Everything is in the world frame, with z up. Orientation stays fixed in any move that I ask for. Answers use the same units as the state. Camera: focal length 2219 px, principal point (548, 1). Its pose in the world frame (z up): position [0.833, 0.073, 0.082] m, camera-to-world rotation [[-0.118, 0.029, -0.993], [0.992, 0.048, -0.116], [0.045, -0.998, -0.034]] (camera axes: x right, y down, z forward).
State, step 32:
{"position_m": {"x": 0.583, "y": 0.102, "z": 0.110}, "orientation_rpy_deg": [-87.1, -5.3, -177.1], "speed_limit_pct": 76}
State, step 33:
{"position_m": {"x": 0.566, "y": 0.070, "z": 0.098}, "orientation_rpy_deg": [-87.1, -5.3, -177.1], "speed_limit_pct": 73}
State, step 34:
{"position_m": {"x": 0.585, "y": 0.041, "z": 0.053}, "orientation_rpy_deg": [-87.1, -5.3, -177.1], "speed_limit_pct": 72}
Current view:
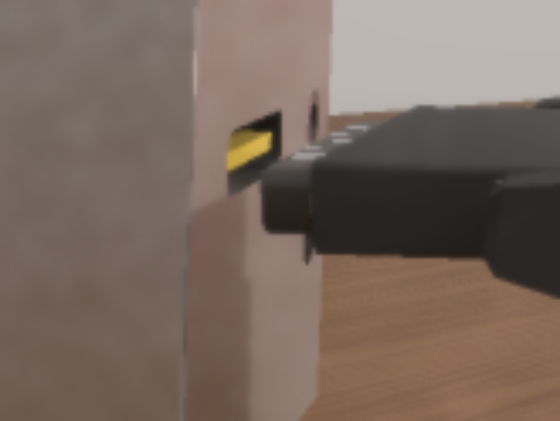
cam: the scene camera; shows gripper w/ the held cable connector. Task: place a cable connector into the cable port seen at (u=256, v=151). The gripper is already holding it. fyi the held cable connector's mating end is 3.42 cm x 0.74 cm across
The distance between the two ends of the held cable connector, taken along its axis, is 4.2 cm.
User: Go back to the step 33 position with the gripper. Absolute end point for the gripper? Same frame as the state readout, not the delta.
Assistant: {"x": 0.566, "y": 0.070, "z": 0.098}
